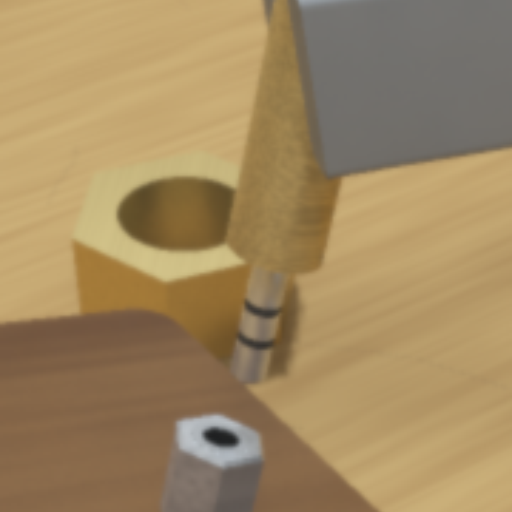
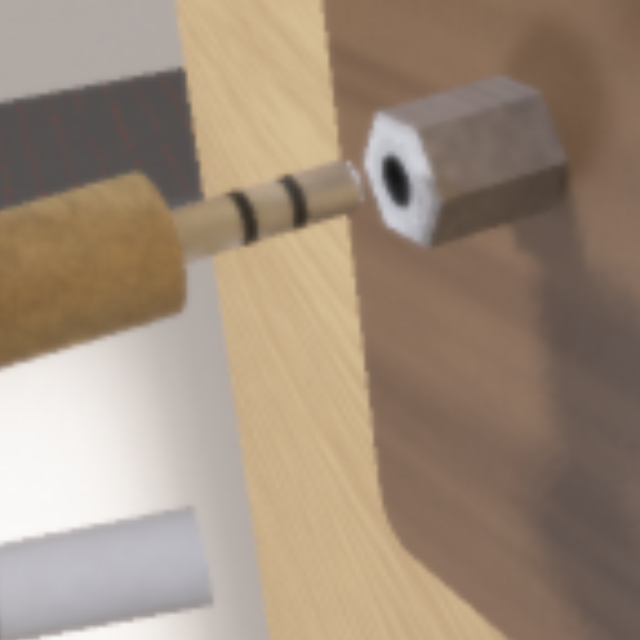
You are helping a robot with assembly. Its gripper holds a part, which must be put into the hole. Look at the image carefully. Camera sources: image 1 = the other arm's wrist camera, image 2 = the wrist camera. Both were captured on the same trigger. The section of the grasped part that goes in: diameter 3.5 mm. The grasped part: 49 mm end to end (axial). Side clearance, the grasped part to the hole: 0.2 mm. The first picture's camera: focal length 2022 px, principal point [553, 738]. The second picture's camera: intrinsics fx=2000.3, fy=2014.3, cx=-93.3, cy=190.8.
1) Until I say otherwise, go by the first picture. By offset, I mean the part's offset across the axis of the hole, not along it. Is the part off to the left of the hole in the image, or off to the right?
It's off to the right.
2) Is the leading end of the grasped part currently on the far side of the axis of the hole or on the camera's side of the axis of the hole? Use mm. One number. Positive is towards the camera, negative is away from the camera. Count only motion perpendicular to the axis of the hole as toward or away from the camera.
-4.1
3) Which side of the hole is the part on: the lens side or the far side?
the far side
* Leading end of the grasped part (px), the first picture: [247, 377]
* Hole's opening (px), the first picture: [221, 438]
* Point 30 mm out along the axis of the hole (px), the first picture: [282, 156]
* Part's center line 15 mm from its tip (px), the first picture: [276, 240]
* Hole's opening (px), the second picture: [397, 181]
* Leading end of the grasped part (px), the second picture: [353, 184]
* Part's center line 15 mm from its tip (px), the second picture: [140, 248]
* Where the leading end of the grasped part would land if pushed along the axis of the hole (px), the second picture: [421, 163]
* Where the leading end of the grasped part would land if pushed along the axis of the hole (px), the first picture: [237, 420]
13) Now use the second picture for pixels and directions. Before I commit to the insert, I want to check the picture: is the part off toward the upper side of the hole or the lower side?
It's off toward the upper side in the picture.
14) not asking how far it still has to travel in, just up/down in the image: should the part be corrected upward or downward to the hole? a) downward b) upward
a
